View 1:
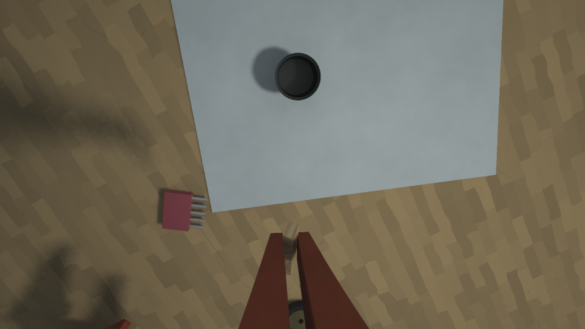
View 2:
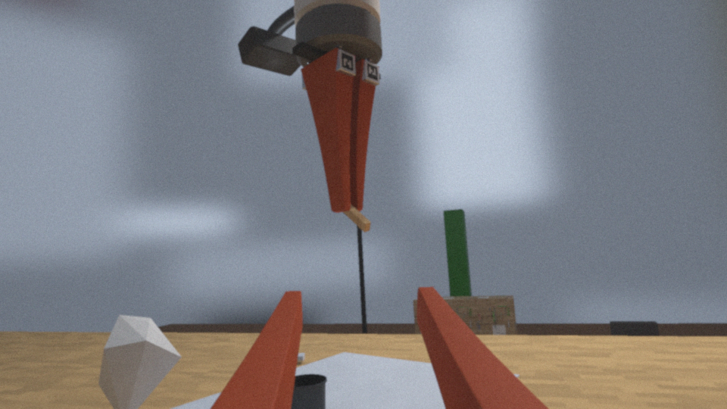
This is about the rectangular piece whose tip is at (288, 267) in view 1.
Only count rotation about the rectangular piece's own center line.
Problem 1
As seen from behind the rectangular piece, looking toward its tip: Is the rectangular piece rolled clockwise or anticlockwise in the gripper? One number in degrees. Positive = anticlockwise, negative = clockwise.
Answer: -22

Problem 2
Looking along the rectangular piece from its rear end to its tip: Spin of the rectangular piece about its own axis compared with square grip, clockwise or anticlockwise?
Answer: Clockwise

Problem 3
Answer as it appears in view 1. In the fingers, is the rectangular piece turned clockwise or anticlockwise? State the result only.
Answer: Clockwise
